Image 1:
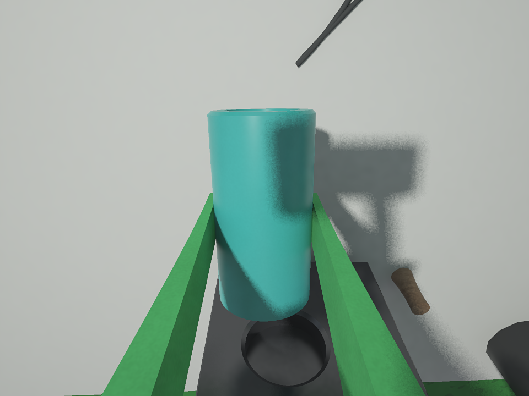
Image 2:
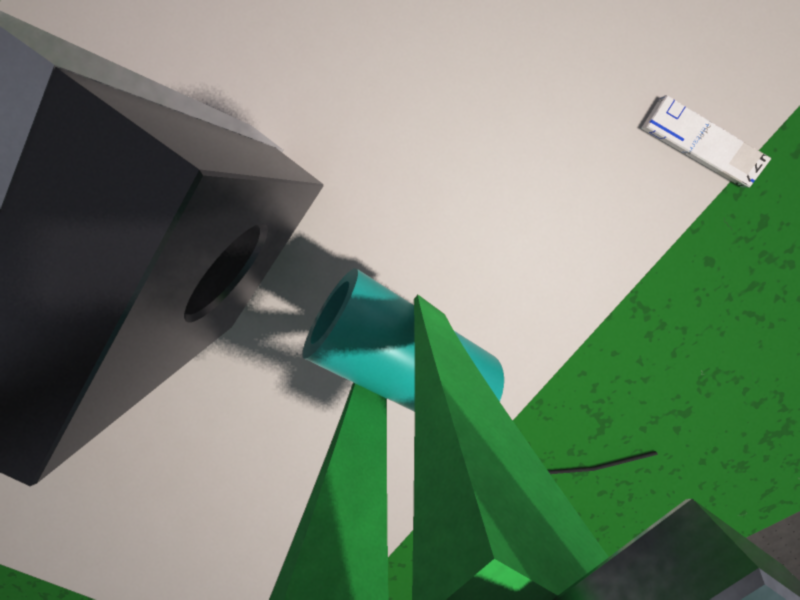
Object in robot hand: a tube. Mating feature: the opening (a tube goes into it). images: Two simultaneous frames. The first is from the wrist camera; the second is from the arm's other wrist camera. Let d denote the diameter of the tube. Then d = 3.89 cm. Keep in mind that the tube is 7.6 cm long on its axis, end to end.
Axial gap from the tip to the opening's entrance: 38.2 mm
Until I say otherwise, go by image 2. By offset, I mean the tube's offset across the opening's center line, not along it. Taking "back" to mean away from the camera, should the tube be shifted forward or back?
back
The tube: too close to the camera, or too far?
Too close
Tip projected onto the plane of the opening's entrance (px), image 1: (264, 346)
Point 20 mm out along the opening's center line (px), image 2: (276, 303)
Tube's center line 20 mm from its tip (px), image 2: (372, 335)
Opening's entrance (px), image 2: (229, 272)
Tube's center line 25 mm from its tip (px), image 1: (263, 239)
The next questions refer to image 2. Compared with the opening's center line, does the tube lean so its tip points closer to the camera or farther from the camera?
Closer
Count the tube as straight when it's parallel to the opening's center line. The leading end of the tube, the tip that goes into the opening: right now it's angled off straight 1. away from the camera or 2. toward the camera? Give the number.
2
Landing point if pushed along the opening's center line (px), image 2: (240, 251)
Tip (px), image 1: (264, 290)
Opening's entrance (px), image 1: (285, 342)
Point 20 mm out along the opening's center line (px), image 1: (286, 314)
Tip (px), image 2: (329, 311)
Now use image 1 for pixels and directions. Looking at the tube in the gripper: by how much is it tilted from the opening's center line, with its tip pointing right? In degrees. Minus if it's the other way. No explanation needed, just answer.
+1
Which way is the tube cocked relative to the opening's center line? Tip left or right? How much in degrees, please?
1 deg right
